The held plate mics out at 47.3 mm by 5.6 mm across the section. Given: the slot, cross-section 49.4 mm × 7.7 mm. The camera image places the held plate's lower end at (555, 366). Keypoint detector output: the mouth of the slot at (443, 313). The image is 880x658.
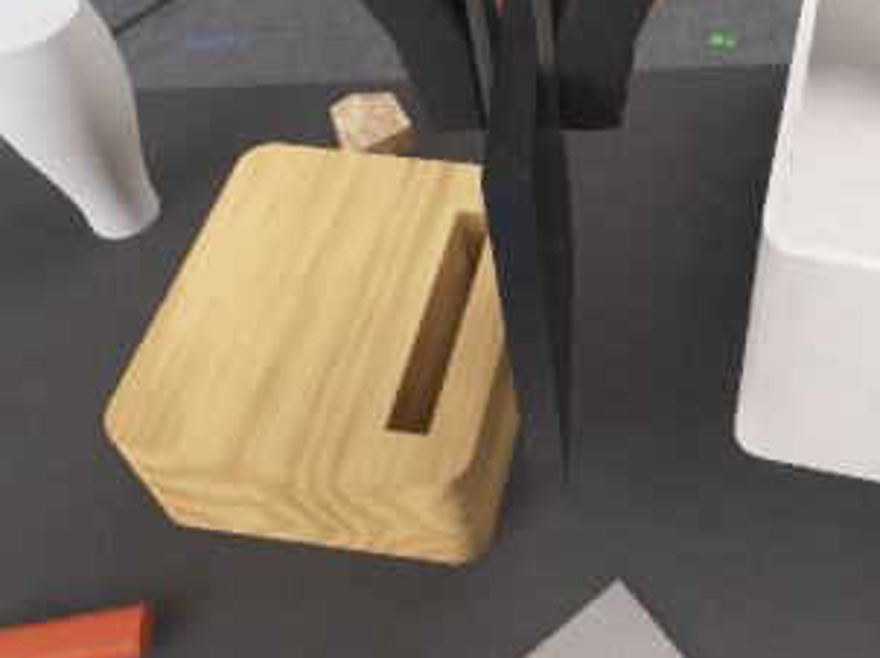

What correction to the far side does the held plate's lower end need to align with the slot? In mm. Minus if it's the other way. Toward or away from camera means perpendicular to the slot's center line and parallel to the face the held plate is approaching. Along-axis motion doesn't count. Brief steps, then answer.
Tip at (555, 366), slot at (443, 313)
Gap along the axis ≈ 3.1 mm
Pushed straight in, it lands at (556, 375)
Its miss has a component of 83.5 px to the near side
Scale that way ≈ 4.62 px/mm
Offset = 83.5 / 4.62 = 18.1 mm
So: +18.1
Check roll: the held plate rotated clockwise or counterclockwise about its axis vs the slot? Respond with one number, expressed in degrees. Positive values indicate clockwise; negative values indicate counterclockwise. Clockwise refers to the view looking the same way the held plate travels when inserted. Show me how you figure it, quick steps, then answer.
Across its tip, its midline runs from (539, 367) to (571, 366)
Matched to the slot, that would run from (539, 364) to (570, 368)
So it's rolled about 9° counterclockwise
So: -9
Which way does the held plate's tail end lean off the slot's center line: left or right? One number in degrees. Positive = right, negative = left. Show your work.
Tip at (555, 366)
50 mm back along its center line: (535, 184)
If it were straight, that would be at (535, 184)
The difference has a component of 0.0 px left
At about 6.99 px/mm, that's 0.0 / 6.99 = 0.0 mm
Its tail end leans asin(0.0 / 50) = 0° that way
So: 0
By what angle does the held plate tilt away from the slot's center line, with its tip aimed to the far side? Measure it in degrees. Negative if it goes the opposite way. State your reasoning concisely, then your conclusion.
Tip at (555, 366)
50 mm back along its center line: (535, 184)
If it were straight, that would be at (535, 184)
The difference has a component of 0.0 px to the far side
At about 5.29 px/mm, that's 0.0 / 5.29 = 0.0 mm
Its tail end leans asin(0.0 / 50) = 0° that way
So: 0
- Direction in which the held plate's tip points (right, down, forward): [-0.01, 0.68, 0.73]
